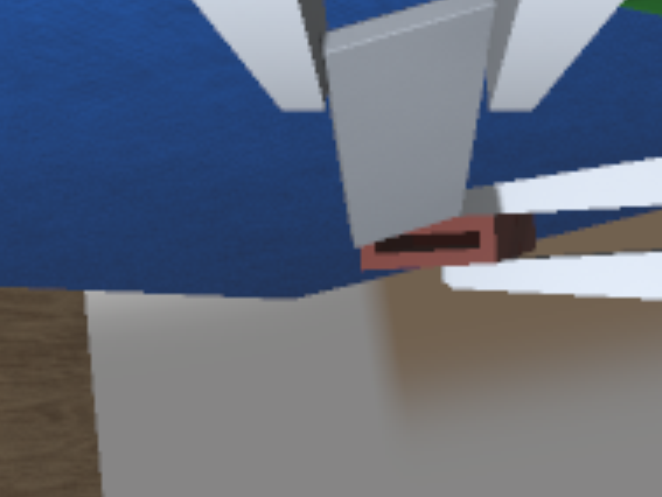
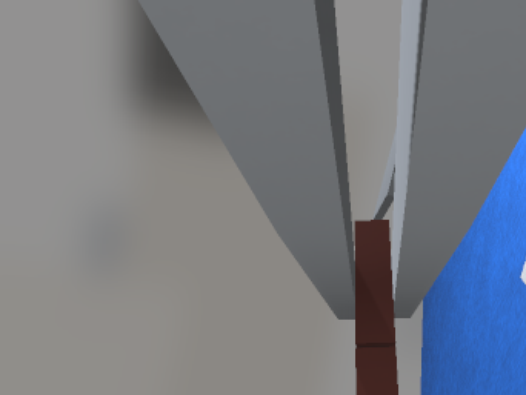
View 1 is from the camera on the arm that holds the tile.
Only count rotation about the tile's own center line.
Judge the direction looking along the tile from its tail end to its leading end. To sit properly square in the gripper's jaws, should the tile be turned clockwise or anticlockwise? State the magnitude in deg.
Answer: clockwise, 18 deg
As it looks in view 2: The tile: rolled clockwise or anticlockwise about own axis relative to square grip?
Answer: clockwise
